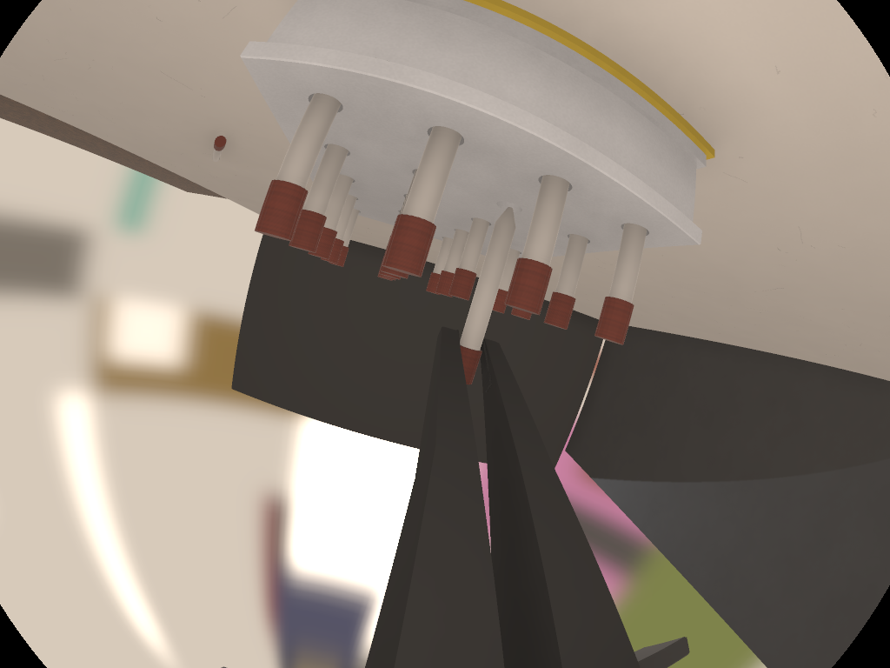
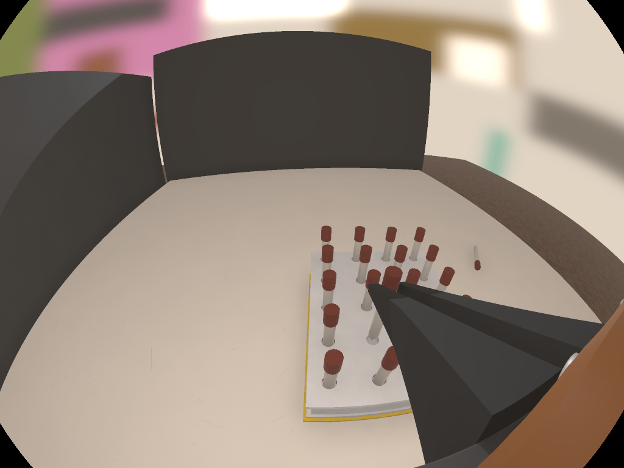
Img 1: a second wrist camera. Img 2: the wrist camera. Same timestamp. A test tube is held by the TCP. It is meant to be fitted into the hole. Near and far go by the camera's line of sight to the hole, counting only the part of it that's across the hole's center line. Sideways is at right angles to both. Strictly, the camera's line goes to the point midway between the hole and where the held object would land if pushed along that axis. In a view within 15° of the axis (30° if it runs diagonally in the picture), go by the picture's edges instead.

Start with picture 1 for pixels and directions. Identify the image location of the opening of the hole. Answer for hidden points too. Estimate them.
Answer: (509, 206)

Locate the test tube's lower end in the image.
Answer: (510, 208)

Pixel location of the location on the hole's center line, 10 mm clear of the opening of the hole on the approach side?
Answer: (502, 230)

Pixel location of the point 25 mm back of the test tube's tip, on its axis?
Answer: (493, 268)

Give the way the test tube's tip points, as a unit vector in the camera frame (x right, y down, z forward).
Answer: [0.29, -0.95, -0.09]

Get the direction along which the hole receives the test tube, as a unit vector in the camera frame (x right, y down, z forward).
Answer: [0.29, -0.95, -0.09]

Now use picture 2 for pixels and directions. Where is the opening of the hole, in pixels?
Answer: (372, 339)

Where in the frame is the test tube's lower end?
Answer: (371, 339)

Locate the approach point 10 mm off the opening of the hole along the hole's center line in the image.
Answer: (375, 332)

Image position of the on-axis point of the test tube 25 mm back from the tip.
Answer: (378, 319)

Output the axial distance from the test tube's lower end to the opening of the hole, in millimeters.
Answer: 0

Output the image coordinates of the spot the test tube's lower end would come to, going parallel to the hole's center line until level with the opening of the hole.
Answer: (371, 339)

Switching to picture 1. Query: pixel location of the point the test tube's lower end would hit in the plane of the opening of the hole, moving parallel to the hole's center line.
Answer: (510, 207)
